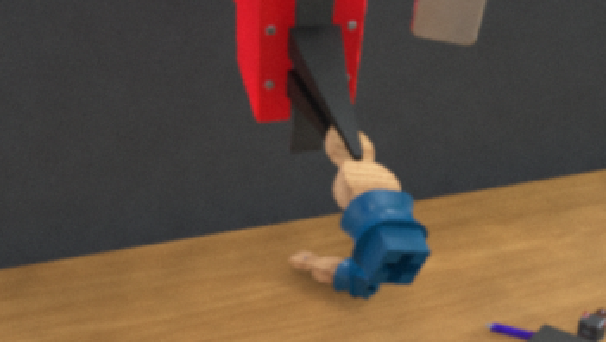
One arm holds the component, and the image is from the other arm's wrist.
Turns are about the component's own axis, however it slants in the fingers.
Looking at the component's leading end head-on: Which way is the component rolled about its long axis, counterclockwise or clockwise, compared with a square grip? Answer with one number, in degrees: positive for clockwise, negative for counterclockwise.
+16.3
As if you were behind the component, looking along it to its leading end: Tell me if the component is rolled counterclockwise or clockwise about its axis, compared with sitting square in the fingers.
Counterclockwise
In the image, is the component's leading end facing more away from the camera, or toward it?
Toward
